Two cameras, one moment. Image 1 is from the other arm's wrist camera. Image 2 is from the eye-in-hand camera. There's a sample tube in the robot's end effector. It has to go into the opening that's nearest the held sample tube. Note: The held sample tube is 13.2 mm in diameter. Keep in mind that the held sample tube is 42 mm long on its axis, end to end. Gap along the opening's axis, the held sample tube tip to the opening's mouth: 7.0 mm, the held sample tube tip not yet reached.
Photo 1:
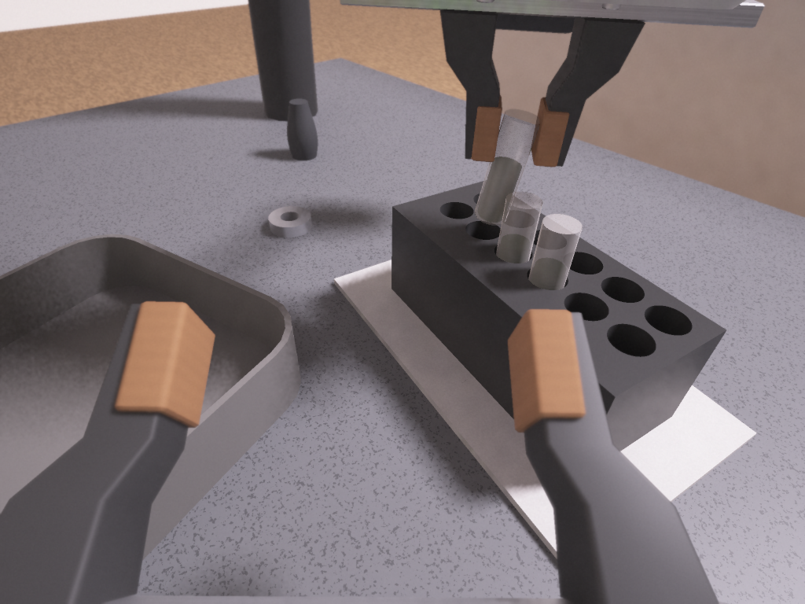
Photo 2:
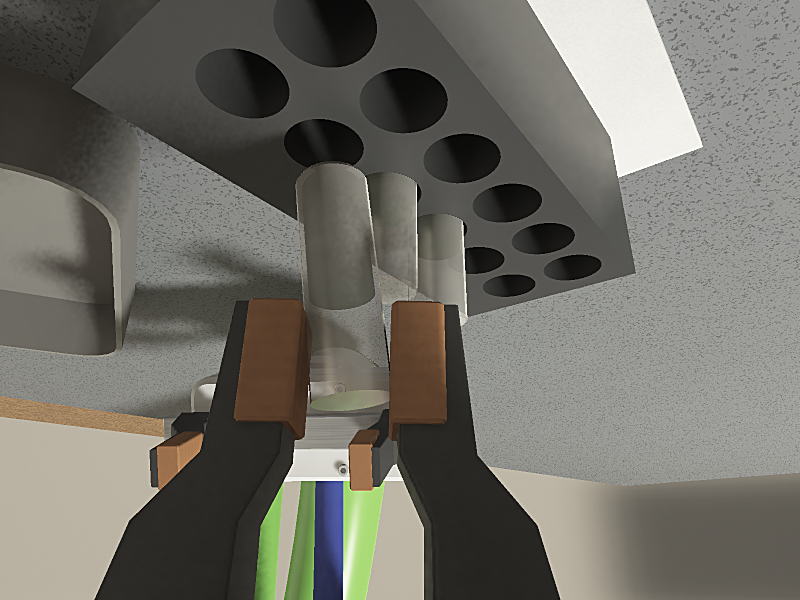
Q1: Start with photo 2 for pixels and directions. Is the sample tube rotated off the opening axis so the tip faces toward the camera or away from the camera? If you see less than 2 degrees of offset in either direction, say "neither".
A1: neither
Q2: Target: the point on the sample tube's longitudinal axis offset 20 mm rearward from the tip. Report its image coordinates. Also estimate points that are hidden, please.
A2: (340, 277)
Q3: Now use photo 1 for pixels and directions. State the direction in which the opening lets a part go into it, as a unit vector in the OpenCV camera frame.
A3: [-0.03, 0.76, 0.65]
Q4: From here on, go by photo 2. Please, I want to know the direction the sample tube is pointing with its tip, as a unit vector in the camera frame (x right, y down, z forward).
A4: [-0.13, -0.91, 0.38]
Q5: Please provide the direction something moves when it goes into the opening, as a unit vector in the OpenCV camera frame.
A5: [0.01, -0.91, 0.41]
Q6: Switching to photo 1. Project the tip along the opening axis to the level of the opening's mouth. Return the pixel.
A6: (487, 231)
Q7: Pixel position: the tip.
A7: (489, 217)
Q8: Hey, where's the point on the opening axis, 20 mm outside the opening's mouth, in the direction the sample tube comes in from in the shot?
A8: (490, 186)
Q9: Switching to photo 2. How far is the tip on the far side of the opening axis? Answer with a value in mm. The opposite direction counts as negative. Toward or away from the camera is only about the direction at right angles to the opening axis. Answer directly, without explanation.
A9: 0.9
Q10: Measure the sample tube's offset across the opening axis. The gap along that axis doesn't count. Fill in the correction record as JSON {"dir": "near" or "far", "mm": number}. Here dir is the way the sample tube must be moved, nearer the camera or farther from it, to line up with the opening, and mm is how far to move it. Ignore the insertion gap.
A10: {"dir": "near", "mm": 0.9}
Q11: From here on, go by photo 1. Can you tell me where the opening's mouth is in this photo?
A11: (483, 230)
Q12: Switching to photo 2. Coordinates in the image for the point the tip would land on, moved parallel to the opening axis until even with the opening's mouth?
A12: (333, 151)
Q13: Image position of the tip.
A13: (331, 181)
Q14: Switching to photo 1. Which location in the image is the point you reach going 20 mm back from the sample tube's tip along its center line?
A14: (504, 172)
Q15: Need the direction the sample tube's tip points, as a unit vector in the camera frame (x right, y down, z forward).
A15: [-0.16, 0.72, 0.67]
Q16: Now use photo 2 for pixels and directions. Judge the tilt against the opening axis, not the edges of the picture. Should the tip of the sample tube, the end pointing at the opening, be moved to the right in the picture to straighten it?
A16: Yes
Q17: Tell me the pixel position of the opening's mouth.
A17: (324, 147)
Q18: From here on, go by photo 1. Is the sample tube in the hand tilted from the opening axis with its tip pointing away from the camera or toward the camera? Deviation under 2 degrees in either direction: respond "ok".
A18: ok
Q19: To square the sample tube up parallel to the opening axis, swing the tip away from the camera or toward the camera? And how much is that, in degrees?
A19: toward, 1 degree
